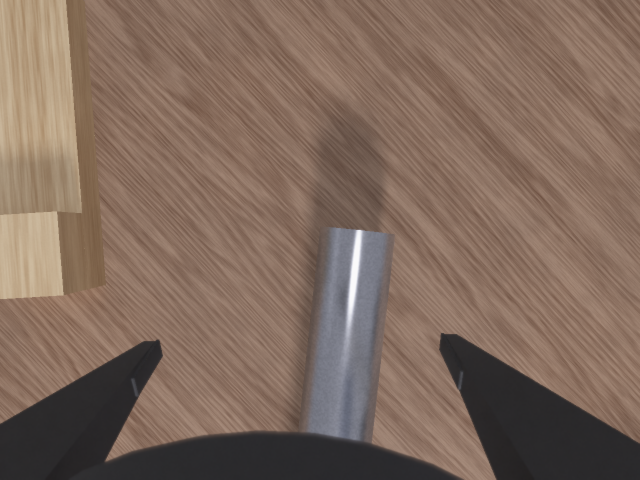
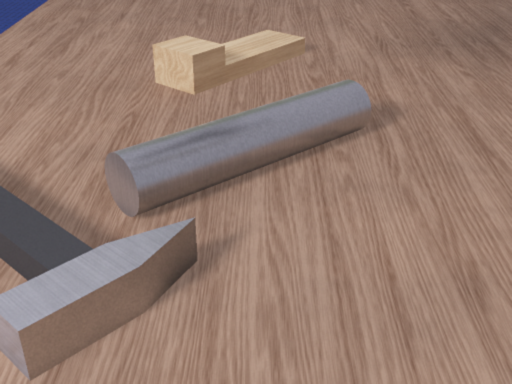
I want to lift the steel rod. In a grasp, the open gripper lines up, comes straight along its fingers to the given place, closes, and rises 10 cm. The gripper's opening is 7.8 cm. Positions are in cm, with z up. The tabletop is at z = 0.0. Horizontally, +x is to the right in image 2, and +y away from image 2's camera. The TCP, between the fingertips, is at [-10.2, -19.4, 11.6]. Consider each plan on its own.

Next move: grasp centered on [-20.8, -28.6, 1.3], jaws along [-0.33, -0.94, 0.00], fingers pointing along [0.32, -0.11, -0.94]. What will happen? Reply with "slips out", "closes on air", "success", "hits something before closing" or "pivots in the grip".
slips out

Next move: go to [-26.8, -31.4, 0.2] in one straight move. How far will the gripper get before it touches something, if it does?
About 15.9 cm
